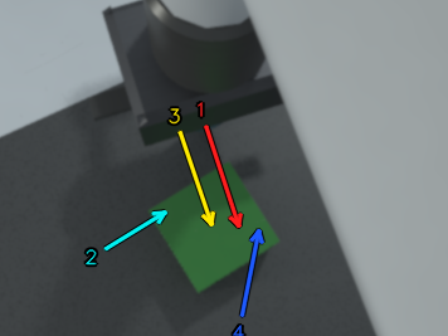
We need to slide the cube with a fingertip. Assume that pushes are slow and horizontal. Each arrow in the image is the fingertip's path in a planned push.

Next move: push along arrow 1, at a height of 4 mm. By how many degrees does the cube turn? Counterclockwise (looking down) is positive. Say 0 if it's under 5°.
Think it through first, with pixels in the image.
The push goes from [206, 126] to [238, 225].
In the image, it goes mostly down.
The center of mass is at [212, 230].
The push's line passes right of the center of mass.
Pushing down, right of the center of mass, turns it clockwise.
Answer: -32
